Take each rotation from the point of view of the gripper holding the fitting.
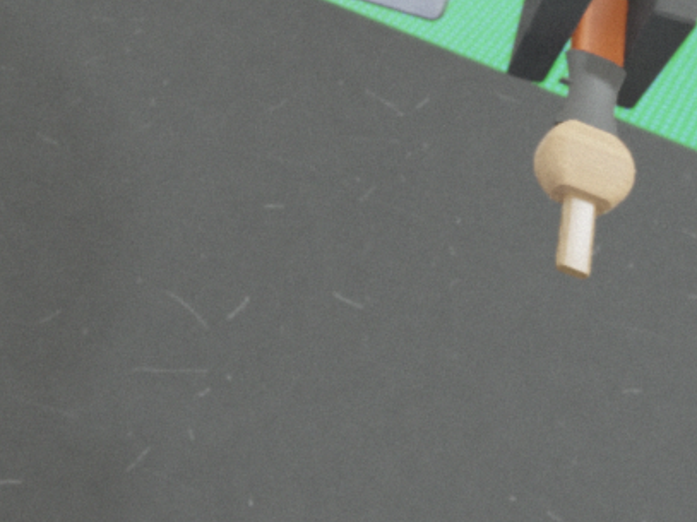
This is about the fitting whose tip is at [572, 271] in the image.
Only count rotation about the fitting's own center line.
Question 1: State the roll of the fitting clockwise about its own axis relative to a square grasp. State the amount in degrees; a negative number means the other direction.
-8.3
